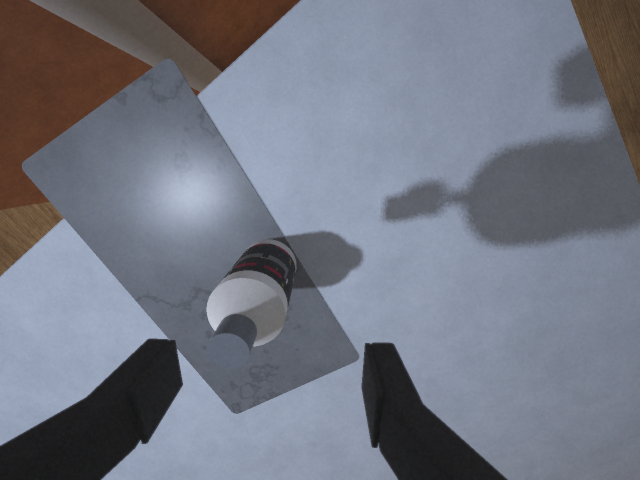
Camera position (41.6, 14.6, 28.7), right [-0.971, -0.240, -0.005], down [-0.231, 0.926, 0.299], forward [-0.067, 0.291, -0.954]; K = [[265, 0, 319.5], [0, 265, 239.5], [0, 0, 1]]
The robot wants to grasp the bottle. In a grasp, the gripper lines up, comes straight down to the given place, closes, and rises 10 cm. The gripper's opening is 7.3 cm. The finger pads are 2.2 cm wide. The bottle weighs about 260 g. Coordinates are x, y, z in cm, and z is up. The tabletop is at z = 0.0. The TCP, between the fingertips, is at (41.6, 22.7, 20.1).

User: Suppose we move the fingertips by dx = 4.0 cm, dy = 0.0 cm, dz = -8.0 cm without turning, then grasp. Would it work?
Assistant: No

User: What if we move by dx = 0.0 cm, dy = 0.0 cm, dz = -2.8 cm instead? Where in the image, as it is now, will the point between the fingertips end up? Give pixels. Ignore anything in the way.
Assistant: (281, 321)

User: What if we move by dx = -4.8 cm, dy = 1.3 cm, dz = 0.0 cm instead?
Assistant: (376, 410)

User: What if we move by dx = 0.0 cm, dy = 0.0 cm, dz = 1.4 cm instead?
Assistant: (264, 393)

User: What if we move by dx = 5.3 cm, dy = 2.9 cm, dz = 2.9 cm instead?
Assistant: (69, 472)
